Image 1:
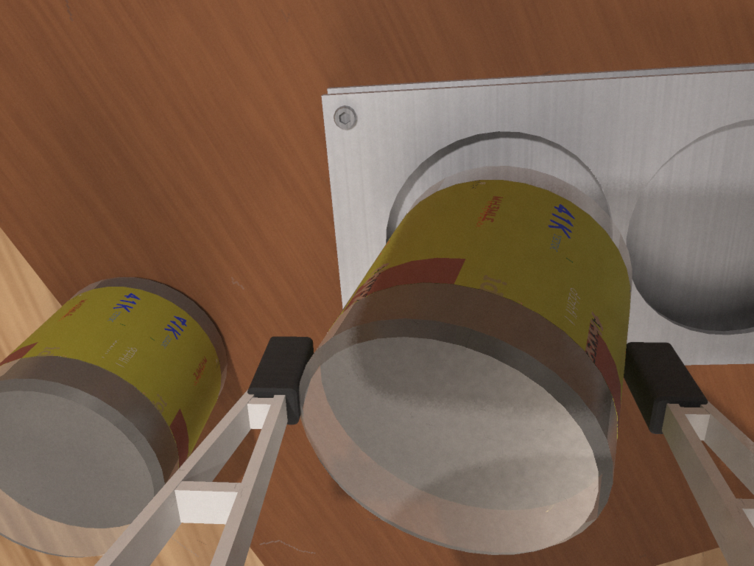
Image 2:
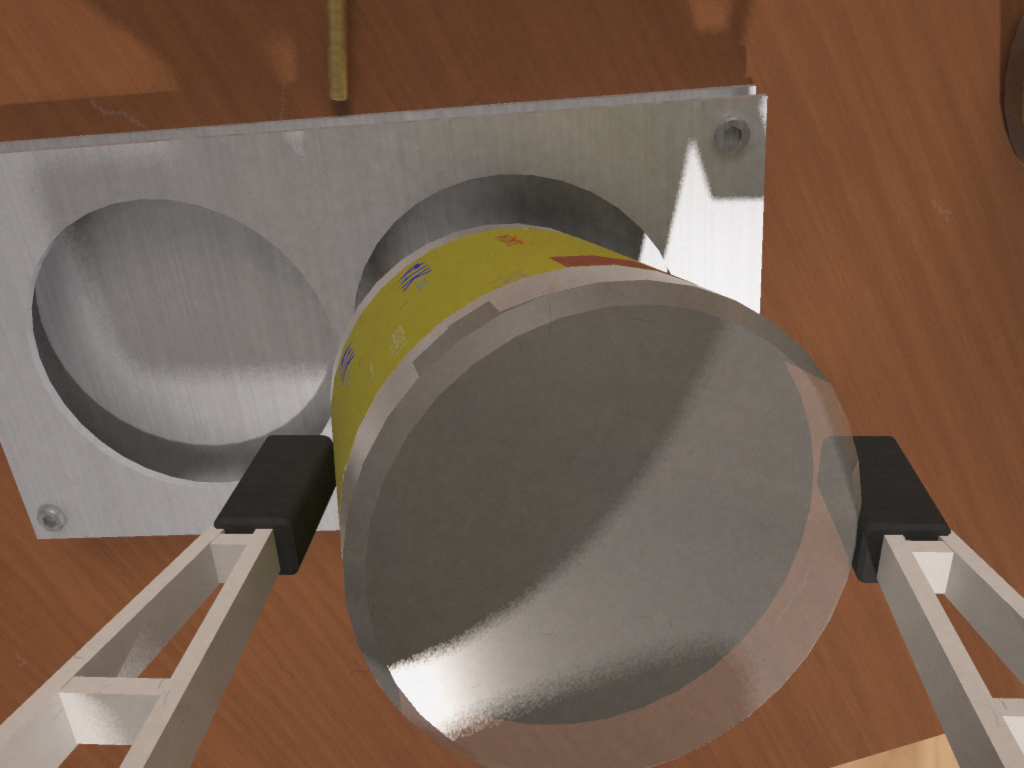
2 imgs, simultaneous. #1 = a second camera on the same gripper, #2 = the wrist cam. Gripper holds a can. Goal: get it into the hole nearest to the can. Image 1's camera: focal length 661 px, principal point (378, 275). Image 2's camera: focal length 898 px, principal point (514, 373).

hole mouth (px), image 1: (497, 243)
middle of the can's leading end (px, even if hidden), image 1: (508, 269)
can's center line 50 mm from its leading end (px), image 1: (454, 418)
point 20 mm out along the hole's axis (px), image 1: (505, 274)
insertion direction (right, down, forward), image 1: [0.07, -0.42, 0.91]
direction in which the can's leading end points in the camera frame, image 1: [0.35, -0.55, 0.76]
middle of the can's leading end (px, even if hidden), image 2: (503, 394)
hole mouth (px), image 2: (516, 337)
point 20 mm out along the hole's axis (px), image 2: (507, 387)
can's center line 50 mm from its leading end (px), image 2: (596, 519)
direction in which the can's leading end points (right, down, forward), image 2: [-0.22, -0.25, 0.94]
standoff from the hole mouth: 20 mm
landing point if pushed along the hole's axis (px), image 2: (512, 344)
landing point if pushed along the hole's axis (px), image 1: (500, 238)

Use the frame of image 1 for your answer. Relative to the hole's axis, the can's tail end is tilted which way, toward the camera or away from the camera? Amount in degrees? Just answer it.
away, 5°

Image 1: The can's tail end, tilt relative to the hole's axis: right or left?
left

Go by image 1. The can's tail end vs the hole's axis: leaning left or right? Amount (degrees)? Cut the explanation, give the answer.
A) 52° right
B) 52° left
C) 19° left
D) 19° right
C

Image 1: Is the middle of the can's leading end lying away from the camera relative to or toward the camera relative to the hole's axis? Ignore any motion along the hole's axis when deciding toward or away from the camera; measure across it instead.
toward

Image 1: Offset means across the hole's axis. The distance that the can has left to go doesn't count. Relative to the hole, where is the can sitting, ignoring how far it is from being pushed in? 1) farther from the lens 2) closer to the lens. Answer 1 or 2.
2

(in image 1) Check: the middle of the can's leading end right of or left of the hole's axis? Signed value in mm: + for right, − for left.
+1

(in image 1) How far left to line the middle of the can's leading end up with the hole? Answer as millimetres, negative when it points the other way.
+1
